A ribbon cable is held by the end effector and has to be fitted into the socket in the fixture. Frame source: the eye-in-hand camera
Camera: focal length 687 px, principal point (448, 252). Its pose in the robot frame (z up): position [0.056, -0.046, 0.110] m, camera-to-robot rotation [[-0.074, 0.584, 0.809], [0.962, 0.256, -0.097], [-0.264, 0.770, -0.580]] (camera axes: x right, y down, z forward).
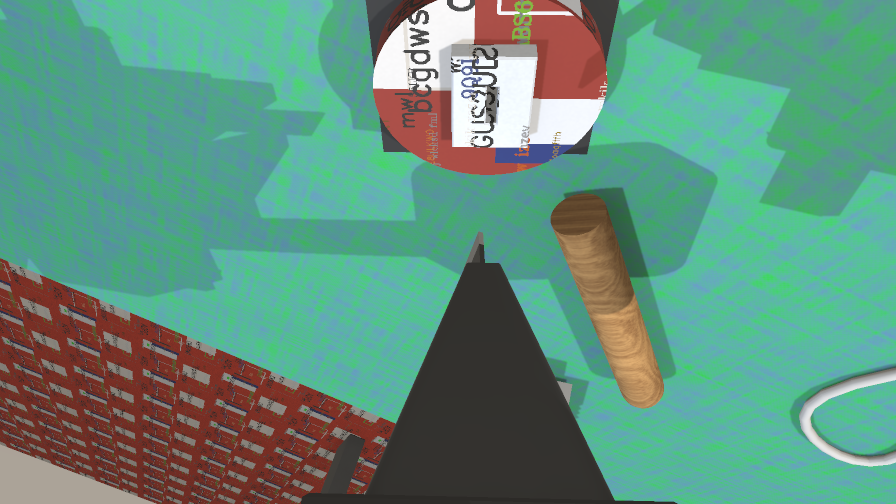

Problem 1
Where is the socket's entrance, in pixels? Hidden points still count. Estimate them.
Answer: (491, 106)
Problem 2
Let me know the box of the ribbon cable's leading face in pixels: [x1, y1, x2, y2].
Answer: [464, 231, 483, 268]
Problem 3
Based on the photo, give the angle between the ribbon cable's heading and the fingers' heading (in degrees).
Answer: 20.0
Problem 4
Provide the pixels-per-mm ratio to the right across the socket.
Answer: 5.1
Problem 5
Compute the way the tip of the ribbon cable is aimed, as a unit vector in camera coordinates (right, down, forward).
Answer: [0.01, -0.54, 0.84]
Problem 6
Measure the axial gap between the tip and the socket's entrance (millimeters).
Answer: 30.9
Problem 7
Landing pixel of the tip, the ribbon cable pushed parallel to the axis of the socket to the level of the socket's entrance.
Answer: (474, 129)
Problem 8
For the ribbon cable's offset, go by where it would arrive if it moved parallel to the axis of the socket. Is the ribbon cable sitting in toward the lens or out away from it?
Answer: out
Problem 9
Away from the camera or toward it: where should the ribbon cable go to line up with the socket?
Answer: Toward it
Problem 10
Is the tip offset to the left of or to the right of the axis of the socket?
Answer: Left
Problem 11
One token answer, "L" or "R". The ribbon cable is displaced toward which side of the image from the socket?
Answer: L
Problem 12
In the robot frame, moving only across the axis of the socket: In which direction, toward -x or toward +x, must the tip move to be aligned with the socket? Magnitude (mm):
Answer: 6.5 mm -x
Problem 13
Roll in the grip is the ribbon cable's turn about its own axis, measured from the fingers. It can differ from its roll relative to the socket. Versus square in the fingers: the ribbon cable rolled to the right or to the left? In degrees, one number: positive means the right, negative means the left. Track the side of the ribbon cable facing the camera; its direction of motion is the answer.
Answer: 18.0
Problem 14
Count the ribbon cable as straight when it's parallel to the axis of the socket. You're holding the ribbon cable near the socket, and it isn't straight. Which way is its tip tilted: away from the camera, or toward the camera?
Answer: away
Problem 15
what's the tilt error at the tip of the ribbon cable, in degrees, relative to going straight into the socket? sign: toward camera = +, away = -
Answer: -19.9°
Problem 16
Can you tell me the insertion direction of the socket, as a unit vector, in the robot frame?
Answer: [0.02, -0.24, -0.97]
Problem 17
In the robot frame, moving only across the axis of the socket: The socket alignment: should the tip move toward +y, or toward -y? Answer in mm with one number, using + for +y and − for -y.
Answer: 2.7
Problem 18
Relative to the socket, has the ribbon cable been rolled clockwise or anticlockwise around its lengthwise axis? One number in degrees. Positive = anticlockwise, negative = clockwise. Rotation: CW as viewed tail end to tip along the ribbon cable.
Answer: -17.8
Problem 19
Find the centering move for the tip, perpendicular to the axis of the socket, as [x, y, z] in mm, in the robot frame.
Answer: [-6.5, 2.7, -0.8]
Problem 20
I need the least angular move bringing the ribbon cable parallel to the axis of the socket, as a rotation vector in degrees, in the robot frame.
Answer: [-1, 19, -5]
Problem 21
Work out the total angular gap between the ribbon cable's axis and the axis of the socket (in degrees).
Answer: 20.0
